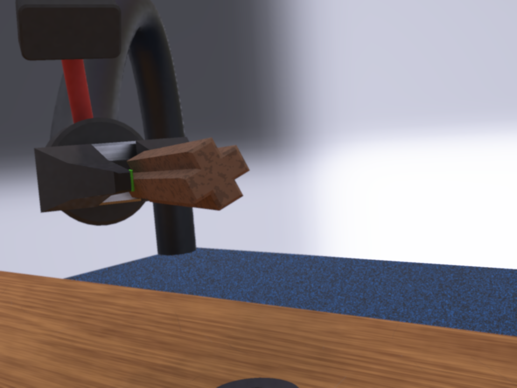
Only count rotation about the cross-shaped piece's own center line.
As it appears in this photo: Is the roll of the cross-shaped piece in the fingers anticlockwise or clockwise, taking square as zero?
anticlockwise

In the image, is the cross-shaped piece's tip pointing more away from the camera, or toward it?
toward
